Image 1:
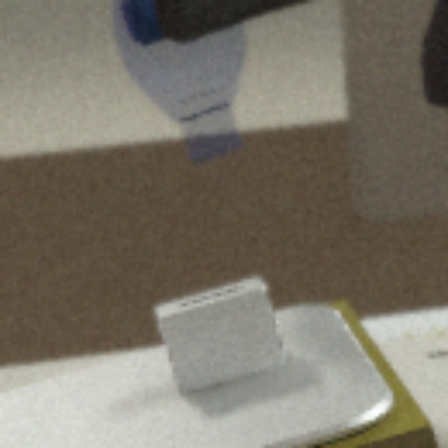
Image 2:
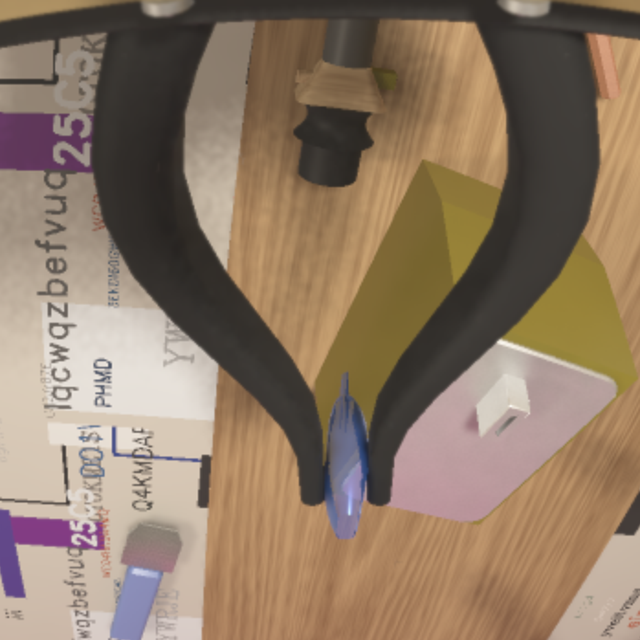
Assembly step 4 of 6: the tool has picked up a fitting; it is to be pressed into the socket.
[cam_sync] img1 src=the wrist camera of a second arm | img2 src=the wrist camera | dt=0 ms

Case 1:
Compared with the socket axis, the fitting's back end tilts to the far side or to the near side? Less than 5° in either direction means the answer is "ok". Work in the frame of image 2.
ok

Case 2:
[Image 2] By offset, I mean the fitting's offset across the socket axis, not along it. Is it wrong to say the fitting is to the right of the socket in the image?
Yes

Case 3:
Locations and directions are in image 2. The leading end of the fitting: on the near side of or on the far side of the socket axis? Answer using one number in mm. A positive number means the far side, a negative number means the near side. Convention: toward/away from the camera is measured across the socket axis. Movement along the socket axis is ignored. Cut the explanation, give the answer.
-34

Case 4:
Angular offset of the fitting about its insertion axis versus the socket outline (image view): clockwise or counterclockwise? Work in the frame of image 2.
counterclockwise

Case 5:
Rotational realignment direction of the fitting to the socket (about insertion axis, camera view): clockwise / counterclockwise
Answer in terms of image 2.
clockwise

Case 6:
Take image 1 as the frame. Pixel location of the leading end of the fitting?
(216, 155)

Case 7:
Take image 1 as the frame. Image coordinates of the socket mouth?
(208, 297)

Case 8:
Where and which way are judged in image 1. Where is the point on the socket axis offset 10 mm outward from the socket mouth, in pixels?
(188, 230)

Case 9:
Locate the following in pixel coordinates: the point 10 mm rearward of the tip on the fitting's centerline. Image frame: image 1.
(200, 99)

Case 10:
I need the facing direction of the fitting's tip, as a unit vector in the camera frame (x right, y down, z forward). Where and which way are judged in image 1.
[0.27, 0.95, 0.15]

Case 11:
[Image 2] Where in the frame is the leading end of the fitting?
(343, 384)

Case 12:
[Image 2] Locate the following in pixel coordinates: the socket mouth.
(505, 425)

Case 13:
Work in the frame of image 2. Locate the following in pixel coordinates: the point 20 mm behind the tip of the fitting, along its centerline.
(345, 454)

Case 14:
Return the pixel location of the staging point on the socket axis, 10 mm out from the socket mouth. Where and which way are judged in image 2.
(509, 456)

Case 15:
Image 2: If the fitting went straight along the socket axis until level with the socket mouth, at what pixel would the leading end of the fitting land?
(343, 354)

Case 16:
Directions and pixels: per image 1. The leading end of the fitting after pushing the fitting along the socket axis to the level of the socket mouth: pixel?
(231, 206)
